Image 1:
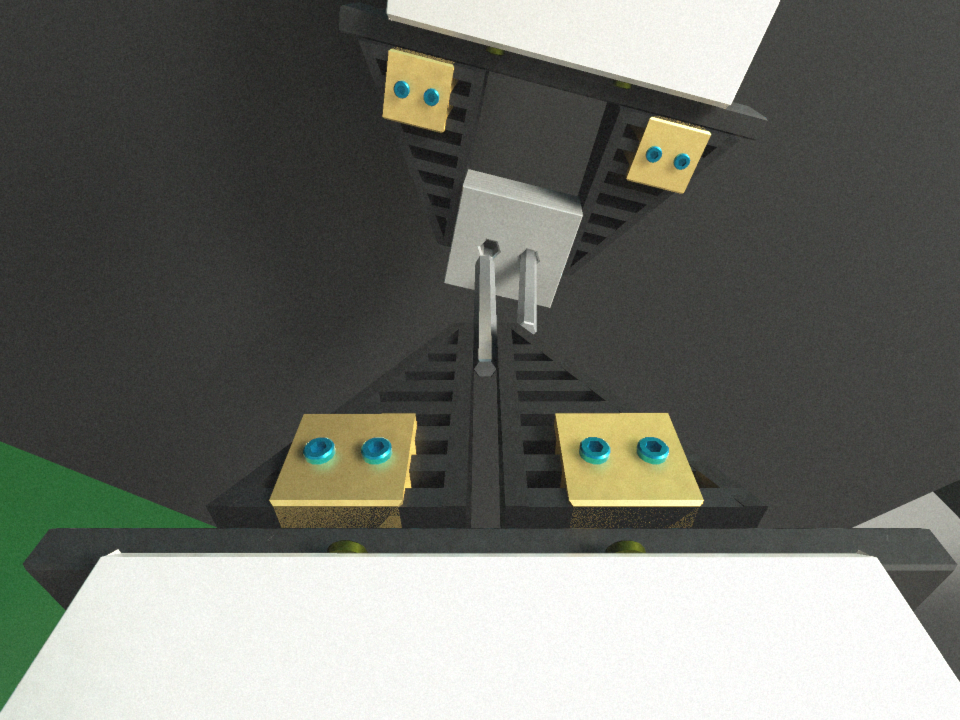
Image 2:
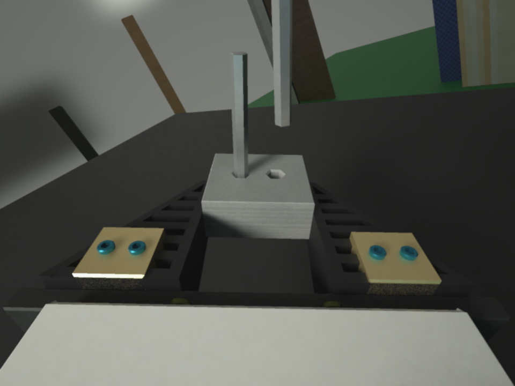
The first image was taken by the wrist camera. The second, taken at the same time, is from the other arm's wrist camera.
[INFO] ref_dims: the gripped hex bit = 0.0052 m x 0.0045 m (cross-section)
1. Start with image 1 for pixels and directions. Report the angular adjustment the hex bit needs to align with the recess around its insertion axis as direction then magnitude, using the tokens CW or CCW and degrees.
CW 13
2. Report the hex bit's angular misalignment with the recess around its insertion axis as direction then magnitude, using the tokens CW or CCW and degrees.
CCW 13
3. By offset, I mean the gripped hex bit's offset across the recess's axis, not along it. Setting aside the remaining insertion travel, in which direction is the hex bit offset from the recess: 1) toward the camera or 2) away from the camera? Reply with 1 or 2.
1
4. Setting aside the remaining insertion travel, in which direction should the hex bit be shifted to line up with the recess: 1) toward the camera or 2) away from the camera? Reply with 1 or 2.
2
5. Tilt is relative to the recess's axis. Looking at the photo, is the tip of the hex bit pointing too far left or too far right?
It's pointing too far left.
